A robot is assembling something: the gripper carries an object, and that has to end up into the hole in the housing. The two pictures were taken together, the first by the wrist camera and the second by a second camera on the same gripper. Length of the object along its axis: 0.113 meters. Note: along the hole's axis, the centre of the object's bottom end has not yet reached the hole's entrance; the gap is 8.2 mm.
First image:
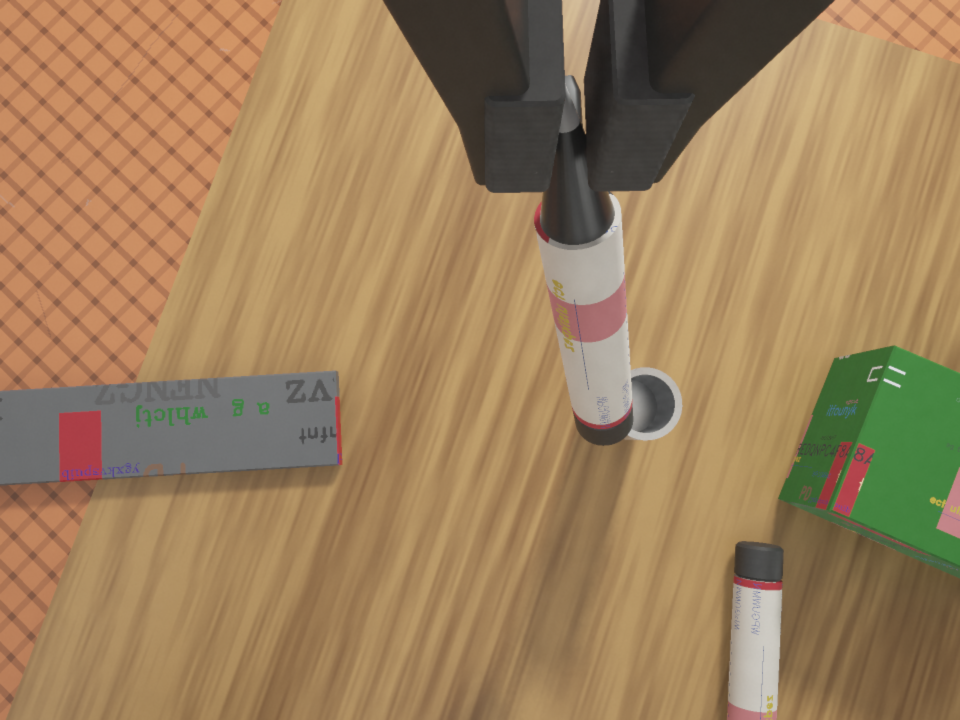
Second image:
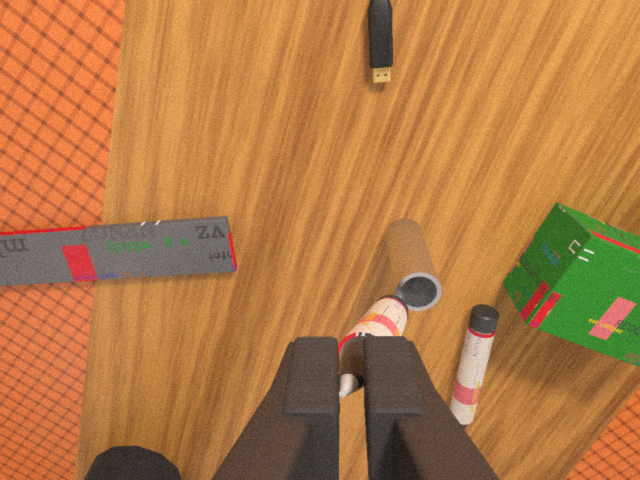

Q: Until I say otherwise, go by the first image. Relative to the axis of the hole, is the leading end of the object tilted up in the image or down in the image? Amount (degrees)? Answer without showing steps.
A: down, 25°

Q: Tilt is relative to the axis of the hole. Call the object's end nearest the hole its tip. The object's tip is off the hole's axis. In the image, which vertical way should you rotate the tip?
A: Up

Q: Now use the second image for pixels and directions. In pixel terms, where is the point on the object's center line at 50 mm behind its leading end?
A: [377, 335]

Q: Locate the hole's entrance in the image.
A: [418, 292]

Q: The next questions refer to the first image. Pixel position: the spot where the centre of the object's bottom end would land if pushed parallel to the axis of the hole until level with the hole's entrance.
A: [599, 421]

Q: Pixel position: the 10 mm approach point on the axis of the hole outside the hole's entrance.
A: [653, 402]

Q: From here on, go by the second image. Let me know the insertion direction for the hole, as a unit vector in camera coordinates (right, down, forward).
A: [0.05, -0.44, 0.89]

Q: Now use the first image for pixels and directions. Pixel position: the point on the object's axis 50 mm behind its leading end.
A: [590, 318]

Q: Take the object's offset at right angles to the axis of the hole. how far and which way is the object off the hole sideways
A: 13.0 mm left

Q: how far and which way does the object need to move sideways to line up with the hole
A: 13.0 mm right

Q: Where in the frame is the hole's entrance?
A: [645, 403]

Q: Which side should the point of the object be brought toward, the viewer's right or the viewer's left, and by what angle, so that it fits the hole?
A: The viewer's left, 11°

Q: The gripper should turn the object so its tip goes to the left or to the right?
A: So the tip goes to the left.

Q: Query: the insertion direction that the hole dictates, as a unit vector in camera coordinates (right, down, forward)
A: [0.01, 0.09, 1.00]

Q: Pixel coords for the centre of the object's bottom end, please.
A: [604, 420]

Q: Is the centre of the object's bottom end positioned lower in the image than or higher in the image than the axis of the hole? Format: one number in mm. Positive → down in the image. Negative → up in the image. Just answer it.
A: +5.0

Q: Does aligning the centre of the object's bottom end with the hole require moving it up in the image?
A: yes

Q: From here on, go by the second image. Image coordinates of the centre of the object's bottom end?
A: [391, 311]

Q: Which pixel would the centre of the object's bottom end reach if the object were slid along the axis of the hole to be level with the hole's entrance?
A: [389, 301]

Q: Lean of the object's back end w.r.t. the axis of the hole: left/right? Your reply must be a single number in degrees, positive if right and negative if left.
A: -5
